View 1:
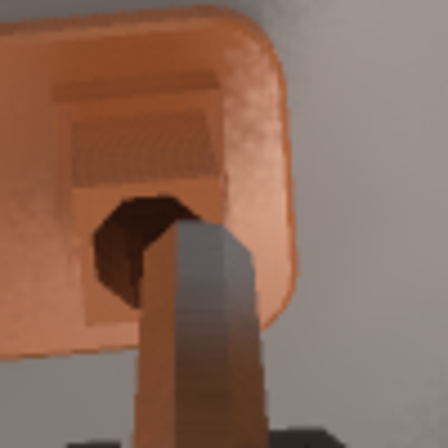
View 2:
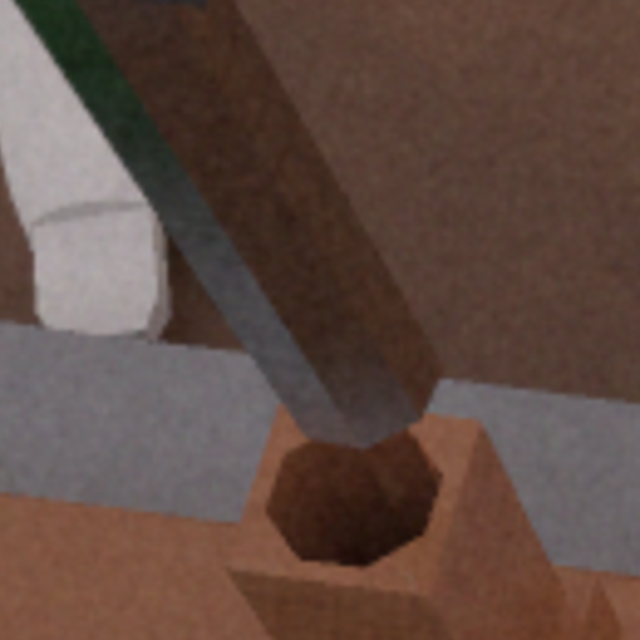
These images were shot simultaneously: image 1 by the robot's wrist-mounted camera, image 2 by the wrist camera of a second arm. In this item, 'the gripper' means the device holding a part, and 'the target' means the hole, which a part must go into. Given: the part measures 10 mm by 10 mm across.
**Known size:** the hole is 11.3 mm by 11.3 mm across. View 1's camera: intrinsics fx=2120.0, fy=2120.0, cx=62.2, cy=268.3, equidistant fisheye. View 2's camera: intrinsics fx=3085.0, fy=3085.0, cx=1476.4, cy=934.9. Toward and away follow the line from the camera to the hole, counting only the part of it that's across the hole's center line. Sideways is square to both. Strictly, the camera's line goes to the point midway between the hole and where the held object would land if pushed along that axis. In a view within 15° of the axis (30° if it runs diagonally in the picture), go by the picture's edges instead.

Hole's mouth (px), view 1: (152, 252)
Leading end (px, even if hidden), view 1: (197, 272)
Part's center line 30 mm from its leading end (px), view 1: (199, 400)
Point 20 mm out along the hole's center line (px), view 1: (160, 325)
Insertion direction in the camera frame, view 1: [0.00, -0.33, 0.94]
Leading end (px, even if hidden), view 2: (364, 384)
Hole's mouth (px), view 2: (354, 493)
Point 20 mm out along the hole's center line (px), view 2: (259, 329)
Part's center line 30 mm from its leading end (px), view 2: (181, 87)
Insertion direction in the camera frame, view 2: [-0.03, 0.39, 0.92]
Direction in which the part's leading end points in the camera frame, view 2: [0.02, 0.40, 0.92]
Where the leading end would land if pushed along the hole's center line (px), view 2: (416, 479)
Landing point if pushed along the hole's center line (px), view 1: (190, 231)
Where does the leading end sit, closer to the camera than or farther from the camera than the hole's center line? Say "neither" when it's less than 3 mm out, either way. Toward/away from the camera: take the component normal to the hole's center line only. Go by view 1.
neither
